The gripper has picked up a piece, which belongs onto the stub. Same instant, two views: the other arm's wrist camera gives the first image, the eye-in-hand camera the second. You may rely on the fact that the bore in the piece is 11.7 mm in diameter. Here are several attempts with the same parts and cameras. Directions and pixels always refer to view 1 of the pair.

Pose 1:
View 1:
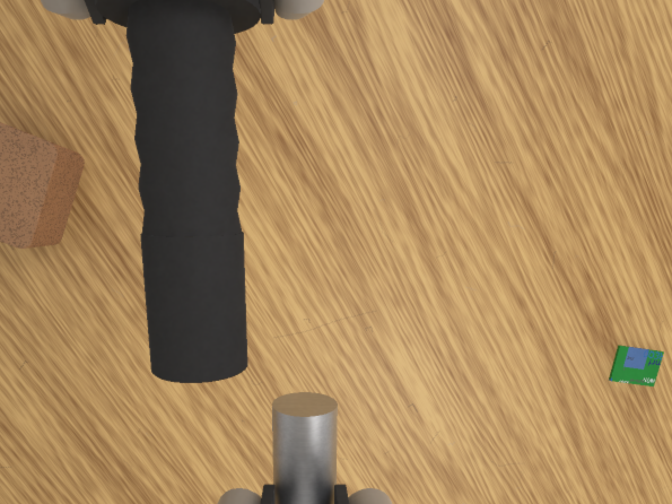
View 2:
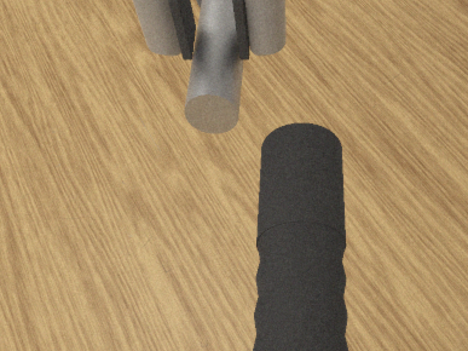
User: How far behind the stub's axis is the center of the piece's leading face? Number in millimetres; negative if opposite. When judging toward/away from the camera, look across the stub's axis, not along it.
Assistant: +7

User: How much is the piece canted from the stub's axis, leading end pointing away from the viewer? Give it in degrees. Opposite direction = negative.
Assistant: 0

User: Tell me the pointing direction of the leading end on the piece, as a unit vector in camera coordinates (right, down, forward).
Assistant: [0.00, 0.97, 0.25]

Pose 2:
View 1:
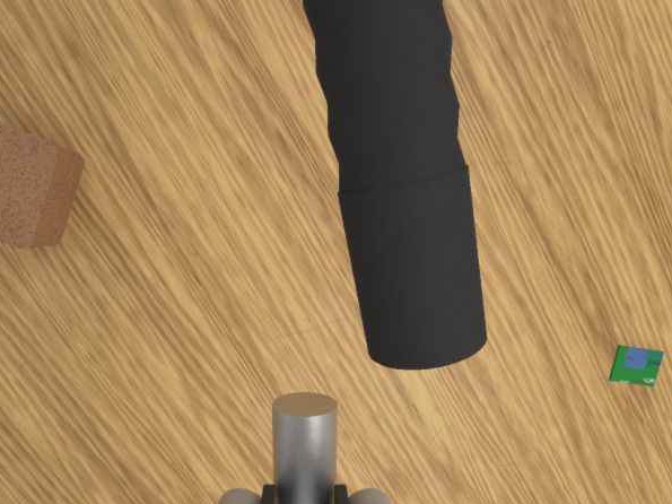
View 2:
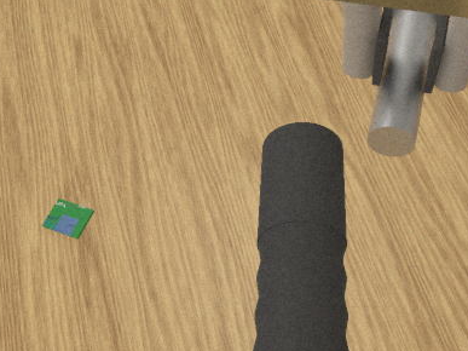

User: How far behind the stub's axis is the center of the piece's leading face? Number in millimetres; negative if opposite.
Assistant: -8

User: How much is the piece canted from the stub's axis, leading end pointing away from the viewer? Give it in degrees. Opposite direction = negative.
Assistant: +7

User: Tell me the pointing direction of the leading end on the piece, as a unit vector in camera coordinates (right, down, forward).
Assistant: [0.22, 0.92, 0.34]

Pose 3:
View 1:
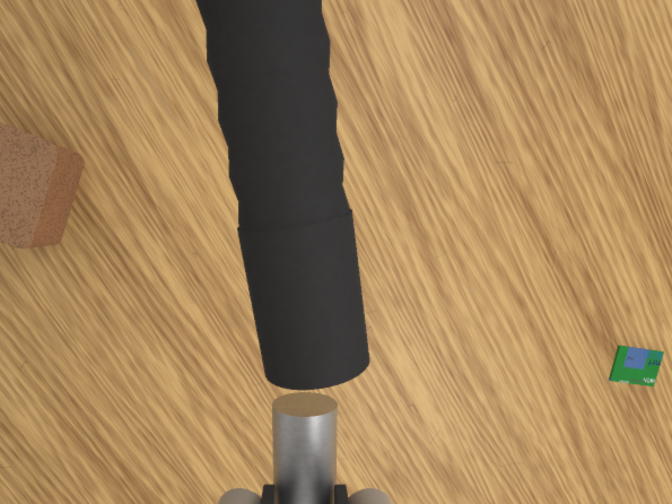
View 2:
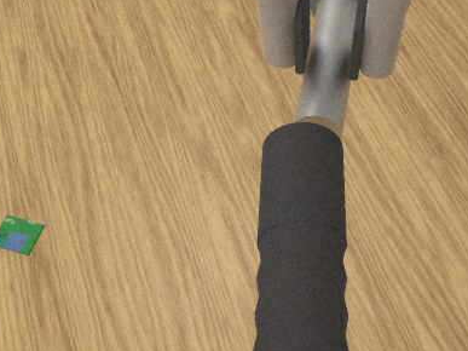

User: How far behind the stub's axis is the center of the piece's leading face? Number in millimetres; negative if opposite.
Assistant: -4

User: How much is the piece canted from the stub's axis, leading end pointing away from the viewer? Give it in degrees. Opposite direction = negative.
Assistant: +5

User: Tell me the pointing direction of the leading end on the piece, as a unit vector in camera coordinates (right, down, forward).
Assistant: [0.15, 0.93, 0.33]

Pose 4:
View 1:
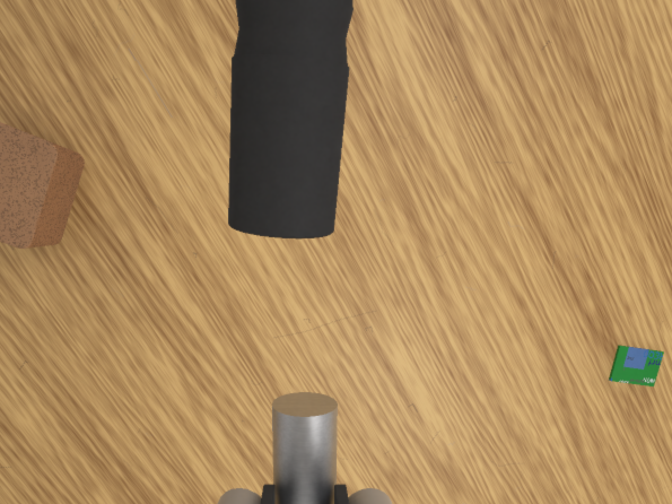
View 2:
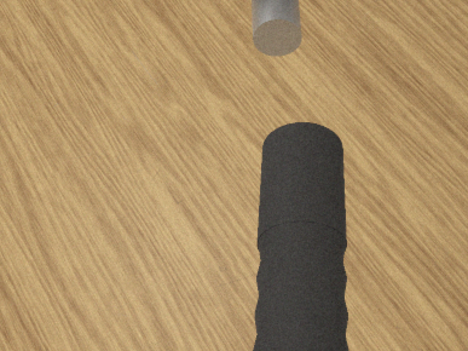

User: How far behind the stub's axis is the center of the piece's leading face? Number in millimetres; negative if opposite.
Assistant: +2

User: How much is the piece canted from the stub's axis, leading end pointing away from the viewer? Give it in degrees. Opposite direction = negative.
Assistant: +7

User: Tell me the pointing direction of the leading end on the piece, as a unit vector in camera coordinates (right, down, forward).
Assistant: [-0.08, 0.93, 0.36]

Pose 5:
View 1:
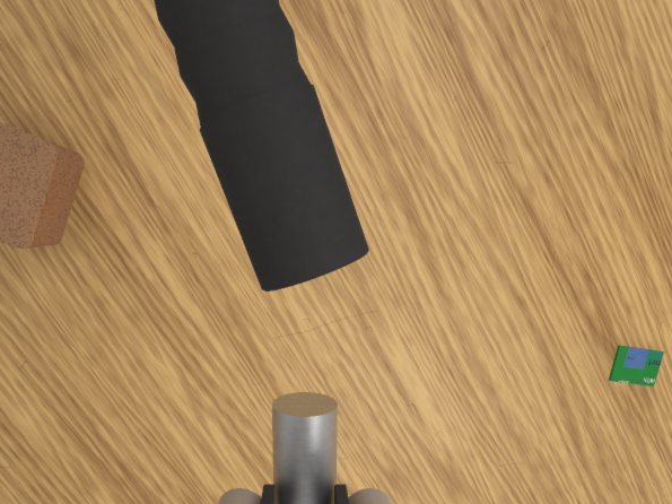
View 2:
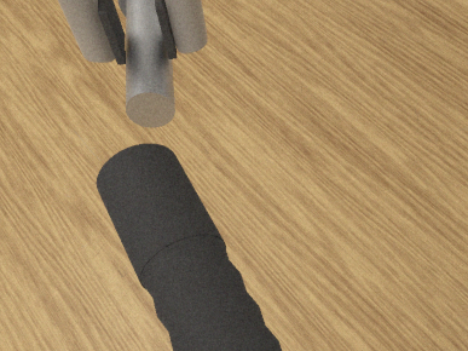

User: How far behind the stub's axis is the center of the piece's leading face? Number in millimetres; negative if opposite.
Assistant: -6

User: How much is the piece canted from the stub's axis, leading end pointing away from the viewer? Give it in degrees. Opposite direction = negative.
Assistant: -1

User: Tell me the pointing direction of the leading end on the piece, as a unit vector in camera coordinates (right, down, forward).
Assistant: [0.35, 0.91, 0.22]

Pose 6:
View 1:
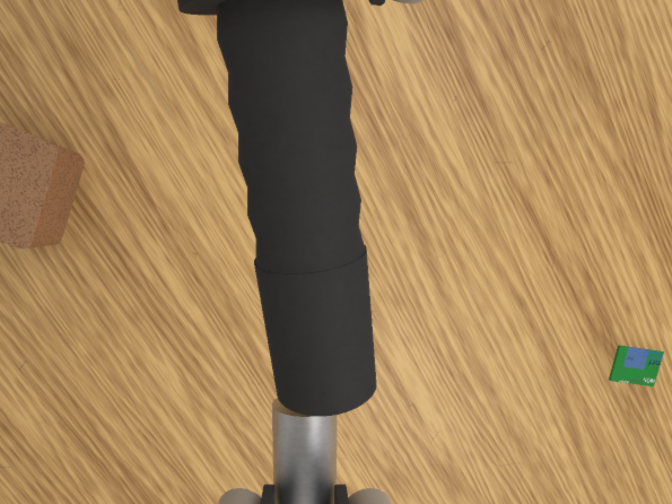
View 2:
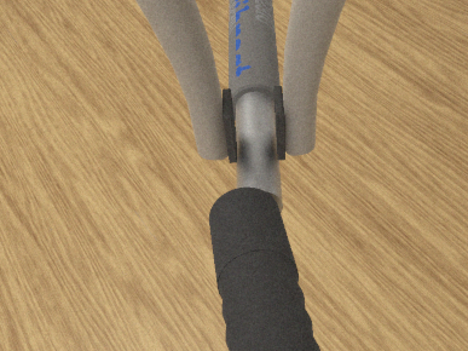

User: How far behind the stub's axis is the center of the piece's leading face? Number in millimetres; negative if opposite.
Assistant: 0

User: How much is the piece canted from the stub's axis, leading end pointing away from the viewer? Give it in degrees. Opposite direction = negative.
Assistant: +12

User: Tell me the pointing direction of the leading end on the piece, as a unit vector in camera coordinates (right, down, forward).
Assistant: [0.12, 0.89, 0.44]
